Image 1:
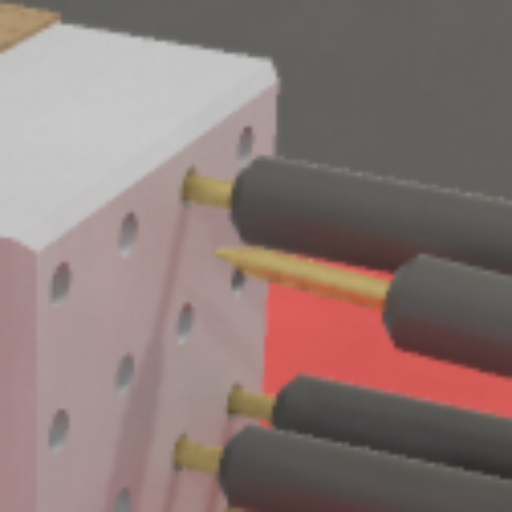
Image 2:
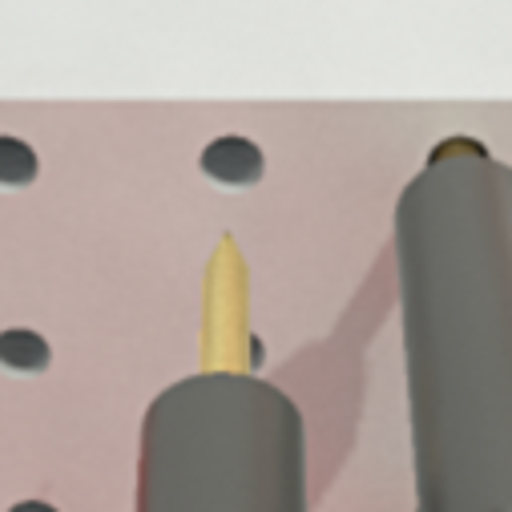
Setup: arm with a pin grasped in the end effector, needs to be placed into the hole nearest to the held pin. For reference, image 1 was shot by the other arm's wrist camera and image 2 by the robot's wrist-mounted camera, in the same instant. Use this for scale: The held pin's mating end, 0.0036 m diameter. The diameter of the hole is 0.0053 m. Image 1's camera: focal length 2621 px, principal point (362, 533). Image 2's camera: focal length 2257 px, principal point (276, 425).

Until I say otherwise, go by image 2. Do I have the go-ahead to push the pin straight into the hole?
Not yet. Swing the pin's rear end 3° towards the camera, pivoting on its tip. Then slide it straight in.
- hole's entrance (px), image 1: (128, 233)
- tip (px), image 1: (212, 251)
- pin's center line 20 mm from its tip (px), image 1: (370, 292)
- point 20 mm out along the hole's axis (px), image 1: (284, 264)
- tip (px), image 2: (227, 233)
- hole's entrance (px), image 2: (232, 164)
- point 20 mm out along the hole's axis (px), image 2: (227, 296)
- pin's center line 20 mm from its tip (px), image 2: (223, 394)
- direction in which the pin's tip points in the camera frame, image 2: [0.00, -0.62, 0.78]
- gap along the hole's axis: 1.10 cm
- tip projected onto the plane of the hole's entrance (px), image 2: (230, 164)
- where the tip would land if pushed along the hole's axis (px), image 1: (127, 234)
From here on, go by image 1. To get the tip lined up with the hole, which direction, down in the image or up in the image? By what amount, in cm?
0.01 cm up
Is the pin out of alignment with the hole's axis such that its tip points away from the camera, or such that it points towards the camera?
towards
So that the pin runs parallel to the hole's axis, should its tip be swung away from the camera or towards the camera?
away
